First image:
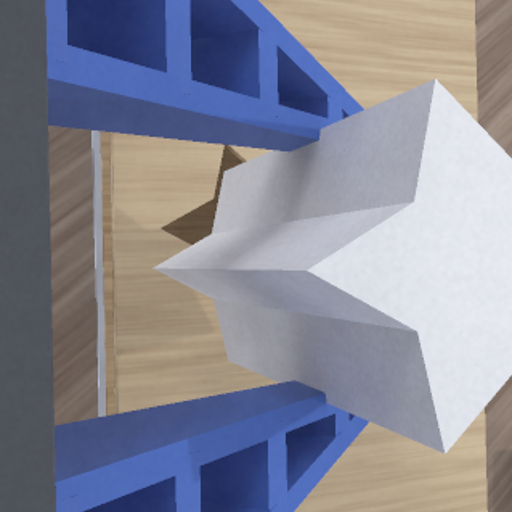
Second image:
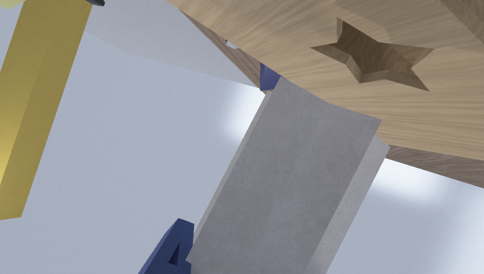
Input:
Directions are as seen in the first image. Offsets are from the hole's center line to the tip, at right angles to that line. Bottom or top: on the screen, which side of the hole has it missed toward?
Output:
bottom
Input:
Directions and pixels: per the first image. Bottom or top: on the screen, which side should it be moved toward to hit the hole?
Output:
top
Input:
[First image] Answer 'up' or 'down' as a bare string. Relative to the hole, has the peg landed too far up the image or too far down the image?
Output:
down
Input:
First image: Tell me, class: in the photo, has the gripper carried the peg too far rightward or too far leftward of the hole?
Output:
It has carried it too far leftward.
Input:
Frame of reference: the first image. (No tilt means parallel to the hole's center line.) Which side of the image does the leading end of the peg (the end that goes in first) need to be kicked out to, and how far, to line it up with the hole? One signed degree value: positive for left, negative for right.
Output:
-2°
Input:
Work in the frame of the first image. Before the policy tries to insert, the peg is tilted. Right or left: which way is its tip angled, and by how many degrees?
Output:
Left, 2 degrees
